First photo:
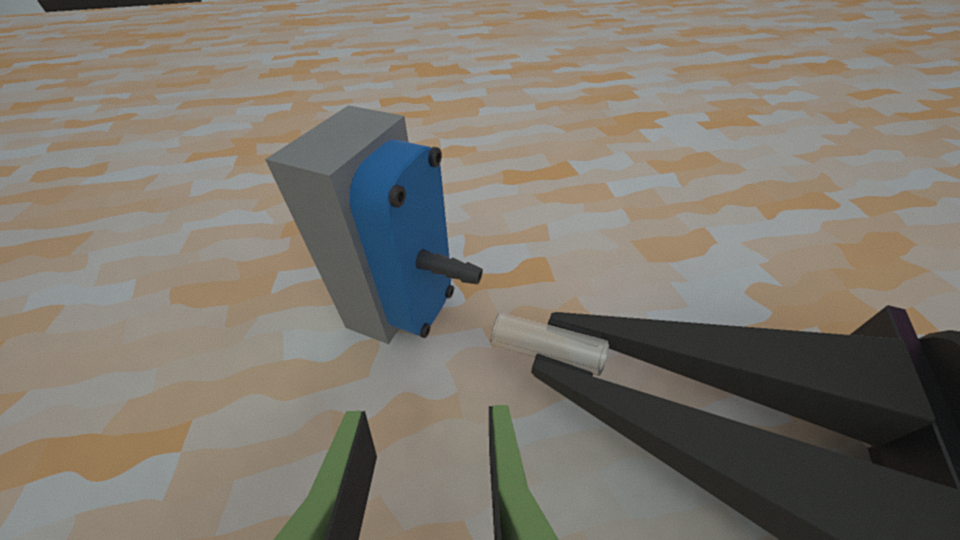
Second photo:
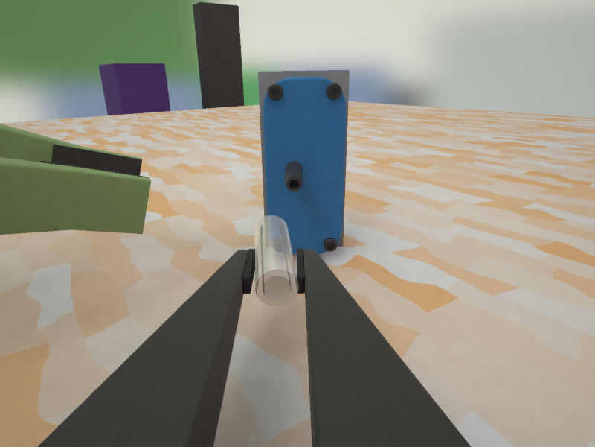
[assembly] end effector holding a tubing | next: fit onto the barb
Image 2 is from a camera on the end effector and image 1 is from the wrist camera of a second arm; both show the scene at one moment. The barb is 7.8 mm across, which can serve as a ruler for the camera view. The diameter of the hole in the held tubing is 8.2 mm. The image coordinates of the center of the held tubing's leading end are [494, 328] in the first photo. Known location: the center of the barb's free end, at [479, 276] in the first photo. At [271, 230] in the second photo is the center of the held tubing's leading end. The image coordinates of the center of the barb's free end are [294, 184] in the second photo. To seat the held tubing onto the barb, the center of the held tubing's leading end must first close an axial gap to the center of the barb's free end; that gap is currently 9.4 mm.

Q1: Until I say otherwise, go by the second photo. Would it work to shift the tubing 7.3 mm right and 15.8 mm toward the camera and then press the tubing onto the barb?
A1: Not yet. Tilt the tubing's back end 6° left, pivoting on its leading end. Then make that move, and slide it straight on.
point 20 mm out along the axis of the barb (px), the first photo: [533, 292]
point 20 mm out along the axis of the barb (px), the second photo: [294, 200]
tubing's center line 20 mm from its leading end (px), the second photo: [273, 256]
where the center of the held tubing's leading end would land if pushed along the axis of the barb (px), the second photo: [272, 221]
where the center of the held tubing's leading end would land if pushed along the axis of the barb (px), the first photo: [470, 320]
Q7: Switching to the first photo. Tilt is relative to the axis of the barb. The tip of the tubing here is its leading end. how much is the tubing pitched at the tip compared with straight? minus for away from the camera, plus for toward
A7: +5°
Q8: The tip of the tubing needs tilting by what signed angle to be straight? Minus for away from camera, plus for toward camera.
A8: -5°
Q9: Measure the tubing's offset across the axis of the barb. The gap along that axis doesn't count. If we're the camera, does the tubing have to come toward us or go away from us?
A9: toward us
